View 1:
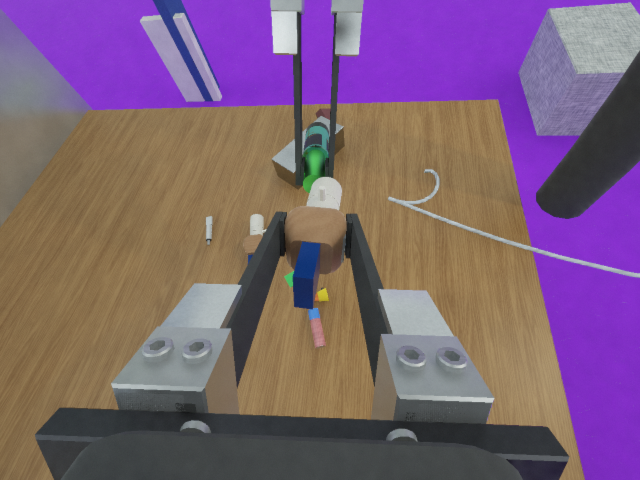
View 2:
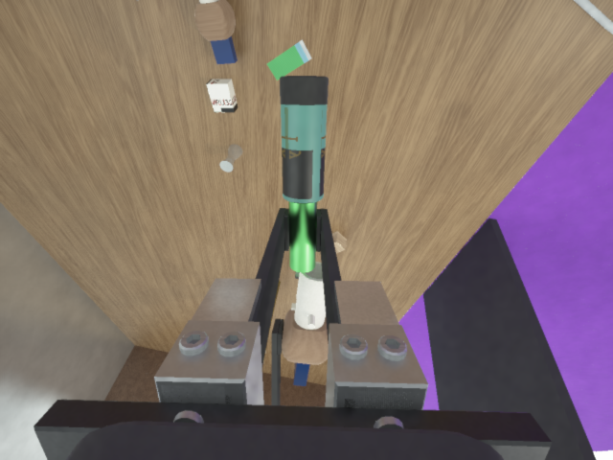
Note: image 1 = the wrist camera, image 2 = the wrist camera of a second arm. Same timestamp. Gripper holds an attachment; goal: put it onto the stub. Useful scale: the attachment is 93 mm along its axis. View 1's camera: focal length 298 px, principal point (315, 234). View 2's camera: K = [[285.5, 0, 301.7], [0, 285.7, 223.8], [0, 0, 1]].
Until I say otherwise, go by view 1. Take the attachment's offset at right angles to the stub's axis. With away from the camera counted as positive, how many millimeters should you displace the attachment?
-1.4 mm
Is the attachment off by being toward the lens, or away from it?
Away from the lens, 1.4 mm.
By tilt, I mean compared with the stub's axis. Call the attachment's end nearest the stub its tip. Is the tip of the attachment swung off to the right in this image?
Yes.
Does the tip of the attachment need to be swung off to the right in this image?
No.
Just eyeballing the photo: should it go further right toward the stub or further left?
It should go further left.
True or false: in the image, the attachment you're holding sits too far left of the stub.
False
